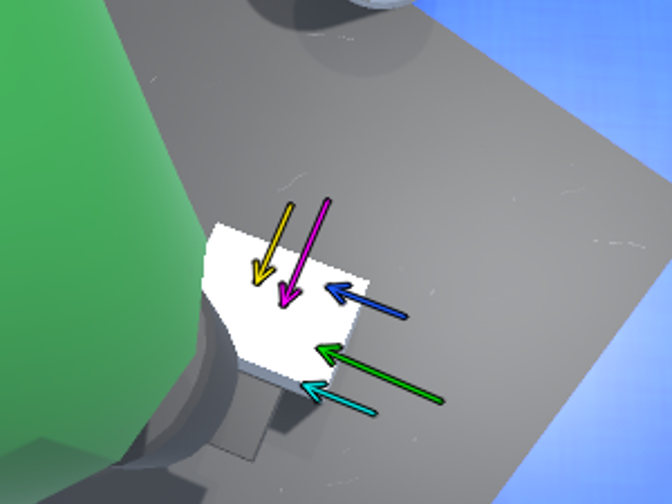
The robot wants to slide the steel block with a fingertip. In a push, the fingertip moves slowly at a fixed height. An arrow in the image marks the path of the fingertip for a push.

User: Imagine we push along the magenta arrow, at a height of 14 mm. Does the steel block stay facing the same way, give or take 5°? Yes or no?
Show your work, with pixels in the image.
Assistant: The push goes from (327, 200) to (283, 304).
In the image, it goes mostly down.
The center of mass is at (273, 318). Projected to the push's height, it's at (275, 324).
The push's line passes through the center of mass.
Pushing down, through the center of mass, slides it with almost no turn.
Answer: Yes
